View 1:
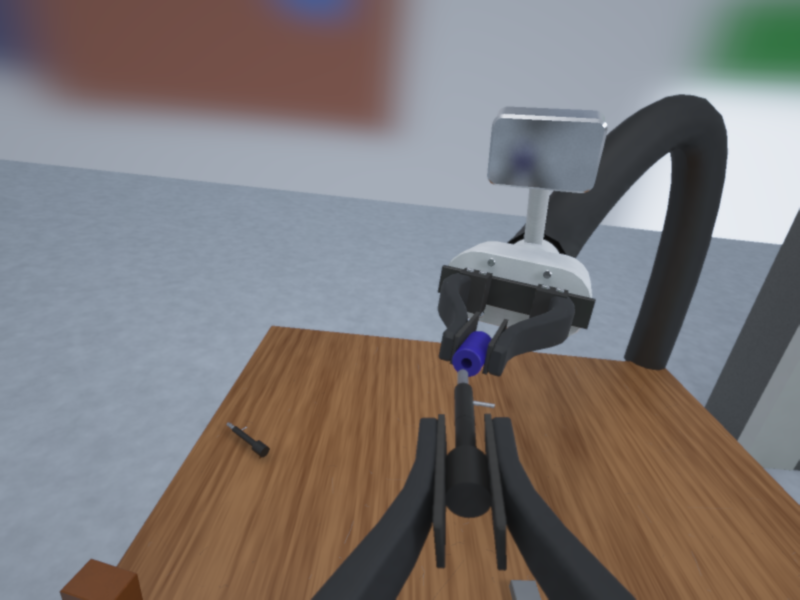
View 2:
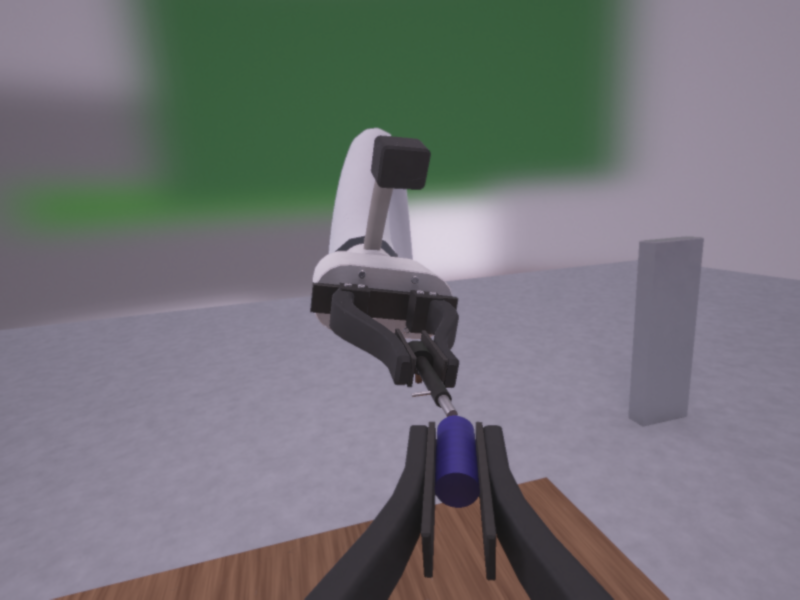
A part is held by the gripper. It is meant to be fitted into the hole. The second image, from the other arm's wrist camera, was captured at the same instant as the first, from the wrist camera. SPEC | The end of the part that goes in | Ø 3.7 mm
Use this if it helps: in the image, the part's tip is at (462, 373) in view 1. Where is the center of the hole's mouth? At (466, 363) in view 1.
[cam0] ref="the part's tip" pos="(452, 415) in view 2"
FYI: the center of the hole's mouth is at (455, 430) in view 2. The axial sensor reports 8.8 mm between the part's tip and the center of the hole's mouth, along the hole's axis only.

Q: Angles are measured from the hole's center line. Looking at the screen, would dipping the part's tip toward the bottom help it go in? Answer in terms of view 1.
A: Yes

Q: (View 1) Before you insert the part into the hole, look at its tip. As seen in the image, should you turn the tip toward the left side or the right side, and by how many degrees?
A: The right side, 16 degrees

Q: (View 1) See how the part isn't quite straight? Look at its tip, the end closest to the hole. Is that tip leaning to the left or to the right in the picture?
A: Left

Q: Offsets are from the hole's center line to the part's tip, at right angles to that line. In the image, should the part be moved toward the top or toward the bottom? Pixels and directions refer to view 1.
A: Top

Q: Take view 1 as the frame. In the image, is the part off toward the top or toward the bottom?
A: Bottom

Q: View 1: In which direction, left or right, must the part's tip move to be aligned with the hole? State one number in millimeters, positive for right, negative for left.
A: -0.7

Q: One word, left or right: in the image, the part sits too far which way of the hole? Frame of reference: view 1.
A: right
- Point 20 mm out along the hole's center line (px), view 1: (452, 384)
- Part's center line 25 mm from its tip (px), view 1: (464, 416)
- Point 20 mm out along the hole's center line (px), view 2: (454, 394)
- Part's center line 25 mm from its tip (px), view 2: (432, 382)
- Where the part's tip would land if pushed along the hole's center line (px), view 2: (452, 432)
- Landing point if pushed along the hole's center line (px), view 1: (468, 365)

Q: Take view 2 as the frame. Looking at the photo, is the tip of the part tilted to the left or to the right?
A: To the right.
